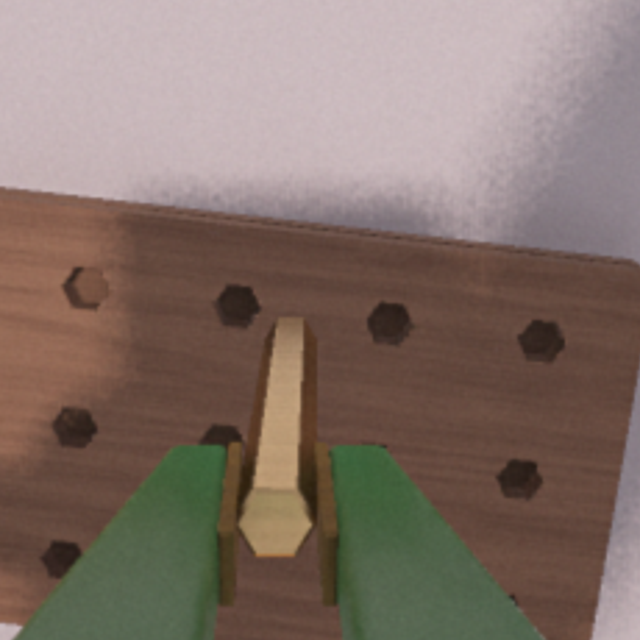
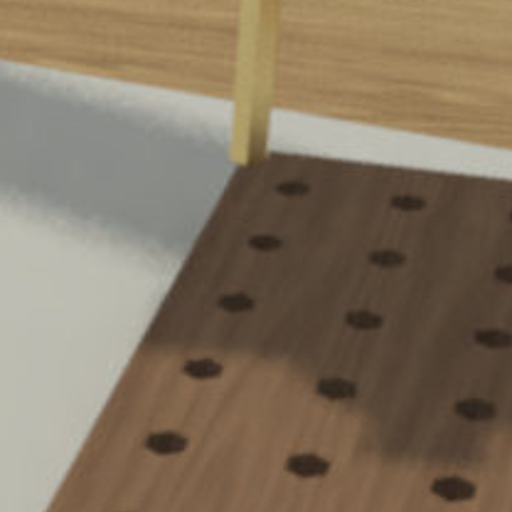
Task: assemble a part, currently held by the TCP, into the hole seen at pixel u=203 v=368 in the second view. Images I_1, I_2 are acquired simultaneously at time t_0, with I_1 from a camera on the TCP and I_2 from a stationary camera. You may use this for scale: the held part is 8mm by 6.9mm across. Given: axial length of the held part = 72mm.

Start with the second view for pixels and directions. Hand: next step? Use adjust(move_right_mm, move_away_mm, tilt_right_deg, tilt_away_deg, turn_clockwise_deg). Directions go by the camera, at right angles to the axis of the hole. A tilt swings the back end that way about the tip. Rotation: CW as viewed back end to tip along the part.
adjust(-6.5, -35.7, -1, 0, 6)
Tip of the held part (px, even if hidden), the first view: [290, 338]
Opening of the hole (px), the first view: [85, 289]
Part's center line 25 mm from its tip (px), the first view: [286, 384]
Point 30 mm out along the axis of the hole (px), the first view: [46, 325]
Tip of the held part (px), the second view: [248, 158]
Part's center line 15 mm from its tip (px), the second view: [254, 82]
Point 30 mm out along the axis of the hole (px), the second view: [209, 217]
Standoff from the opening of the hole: 25.0 mm
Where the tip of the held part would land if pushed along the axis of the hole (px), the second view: [241, 278]
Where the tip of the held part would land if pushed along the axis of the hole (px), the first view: [294, 306]
